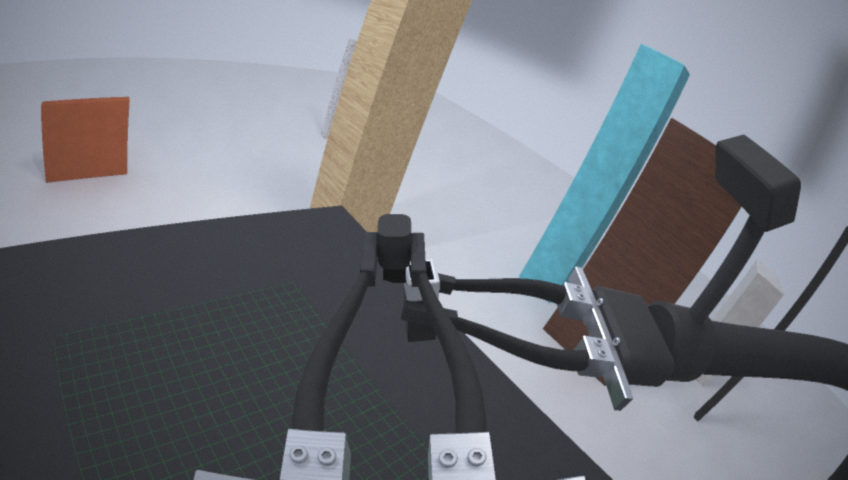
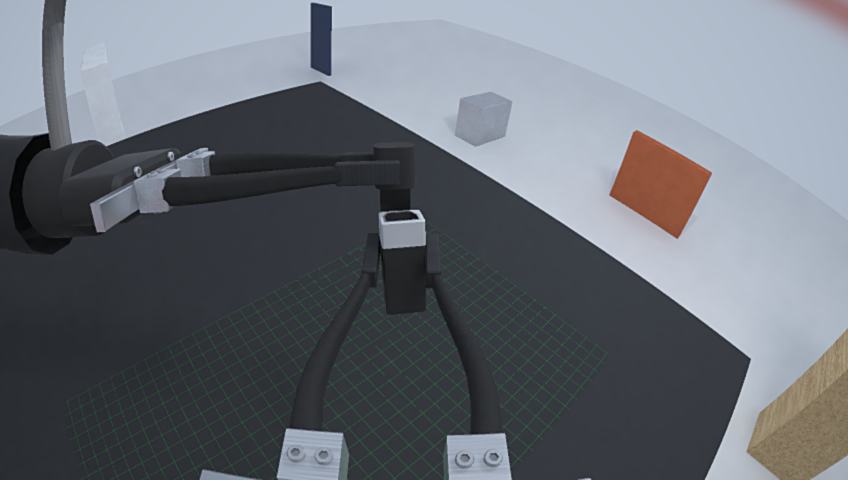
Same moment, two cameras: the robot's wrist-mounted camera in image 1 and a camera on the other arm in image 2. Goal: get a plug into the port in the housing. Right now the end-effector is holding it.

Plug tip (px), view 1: (394, 273)
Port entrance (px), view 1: (420, 271)
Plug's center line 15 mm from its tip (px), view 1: (394, 250)
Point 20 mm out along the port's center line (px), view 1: (421, 239)
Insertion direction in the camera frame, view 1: [-0.02, 0.79, 0.61]
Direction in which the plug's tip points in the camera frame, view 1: [-0.04, 0.80, 0.59]
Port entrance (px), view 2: (401, 216)
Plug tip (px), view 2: (395, 207)
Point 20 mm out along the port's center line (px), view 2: (399, 172)
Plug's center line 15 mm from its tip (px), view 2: (394, 176)
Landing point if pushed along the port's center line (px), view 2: (395, 207)
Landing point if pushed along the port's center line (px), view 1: (394, 274)
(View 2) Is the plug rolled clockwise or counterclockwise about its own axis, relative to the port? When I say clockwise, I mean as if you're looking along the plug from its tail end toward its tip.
Clockwise
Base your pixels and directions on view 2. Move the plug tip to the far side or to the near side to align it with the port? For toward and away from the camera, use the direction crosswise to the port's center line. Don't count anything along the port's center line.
Near side
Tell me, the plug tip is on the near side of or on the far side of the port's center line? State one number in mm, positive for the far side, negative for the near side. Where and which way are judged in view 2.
13.2
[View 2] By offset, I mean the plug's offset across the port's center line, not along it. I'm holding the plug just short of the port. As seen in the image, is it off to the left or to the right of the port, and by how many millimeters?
To the left, 2.4 mm
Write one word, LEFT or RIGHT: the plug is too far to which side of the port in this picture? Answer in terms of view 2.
LEFT
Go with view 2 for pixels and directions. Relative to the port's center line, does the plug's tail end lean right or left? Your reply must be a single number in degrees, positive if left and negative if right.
-1
